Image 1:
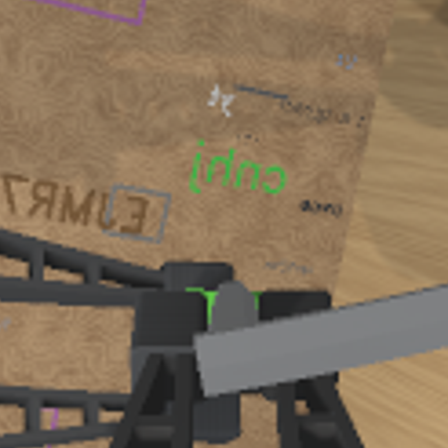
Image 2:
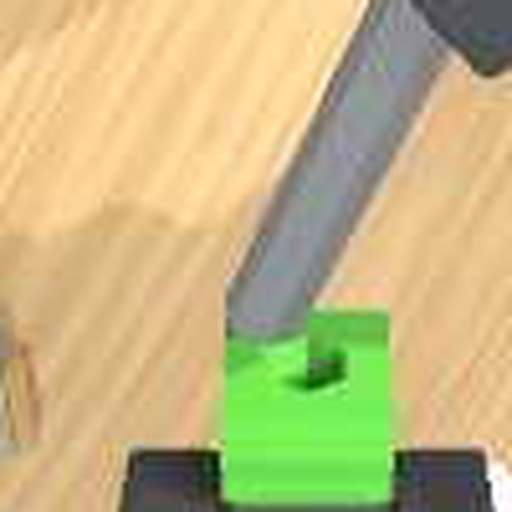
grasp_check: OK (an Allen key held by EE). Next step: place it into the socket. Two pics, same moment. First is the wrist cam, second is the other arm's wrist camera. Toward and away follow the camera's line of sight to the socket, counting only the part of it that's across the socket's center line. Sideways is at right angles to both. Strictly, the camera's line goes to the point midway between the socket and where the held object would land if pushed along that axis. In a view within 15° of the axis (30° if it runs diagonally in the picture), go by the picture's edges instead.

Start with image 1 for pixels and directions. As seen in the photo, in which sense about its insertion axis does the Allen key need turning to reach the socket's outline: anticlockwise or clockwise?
clockwise

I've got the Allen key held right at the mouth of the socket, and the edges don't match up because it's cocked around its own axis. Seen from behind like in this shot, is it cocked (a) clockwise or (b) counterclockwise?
b

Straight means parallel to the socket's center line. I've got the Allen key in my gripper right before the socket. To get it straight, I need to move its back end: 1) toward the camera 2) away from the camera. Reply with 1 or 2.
2

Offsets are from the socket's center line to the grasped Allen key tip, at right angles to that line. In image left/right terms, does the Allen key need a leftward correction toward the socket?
No

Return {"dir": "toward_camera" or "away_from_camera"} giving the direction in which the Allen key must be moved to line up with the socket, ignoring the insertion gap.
{"dir": "toward_camera"}

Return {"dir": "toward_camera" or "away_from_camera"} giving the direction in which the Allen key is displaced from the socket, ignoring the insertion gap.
{"dir": "away_from_camera"}
